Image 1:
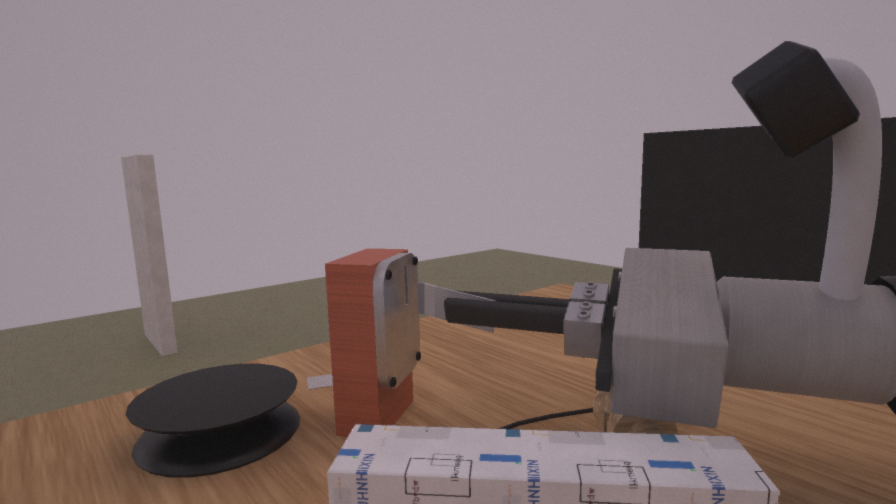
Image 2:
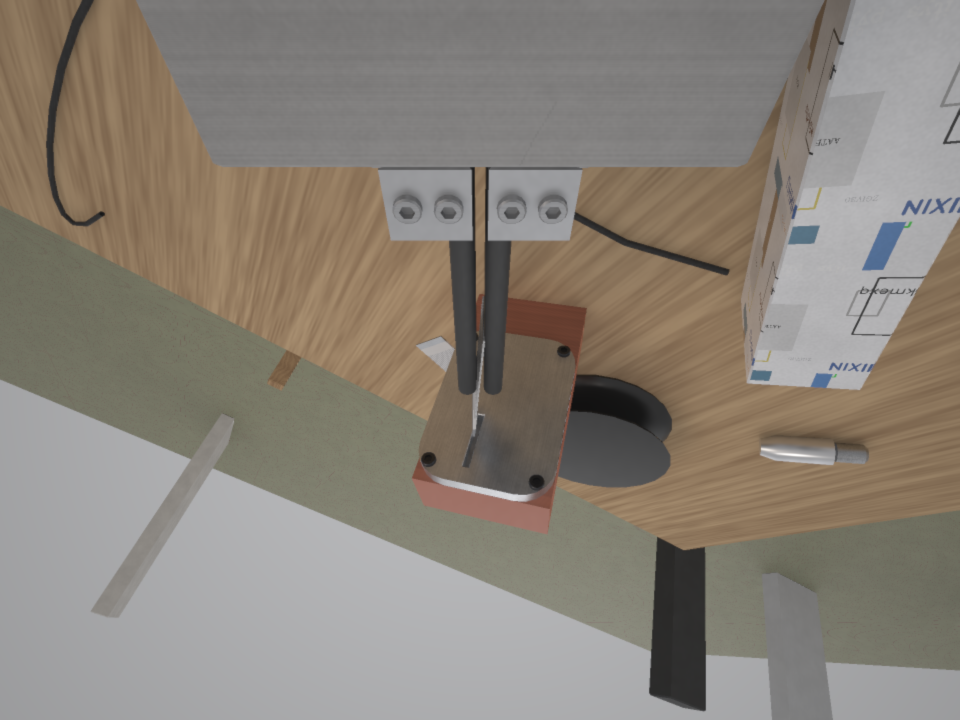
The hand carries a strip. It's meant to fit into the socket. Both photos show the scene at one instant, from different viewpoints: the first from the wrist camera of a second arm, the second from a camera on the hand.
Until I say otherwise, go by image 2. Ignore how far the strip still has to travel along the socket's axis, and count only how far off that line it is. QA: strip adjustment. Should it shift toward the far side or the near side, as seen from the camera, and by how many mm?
Near side, 6.8 mm

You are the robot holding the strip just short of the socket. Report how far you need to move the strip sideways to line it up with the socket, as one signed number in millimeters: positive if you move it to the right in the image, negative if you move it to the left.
-1.6 mm

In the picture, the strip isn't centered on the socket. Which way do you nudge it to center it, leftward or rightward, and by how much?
Leftward, 1.6 mm

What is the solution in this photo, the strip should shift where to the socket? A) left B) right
A

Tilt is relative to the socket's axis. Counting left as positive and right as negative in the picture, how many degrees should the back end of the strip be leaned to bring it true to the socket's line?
10°

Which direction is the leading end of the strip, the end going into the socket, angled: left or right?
left

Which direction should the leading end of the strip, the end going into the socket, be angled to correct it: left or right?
right

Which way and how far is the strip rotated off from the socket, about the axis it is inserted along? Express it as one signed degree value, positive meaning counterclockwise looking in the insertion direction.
+15°

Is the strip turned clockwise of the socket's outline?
No.

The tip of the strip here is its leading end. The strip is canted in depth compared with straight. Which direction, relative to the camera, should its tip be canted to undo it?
Away from the camera

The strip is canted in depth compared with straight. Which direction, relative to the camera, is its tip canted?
Toward the camera
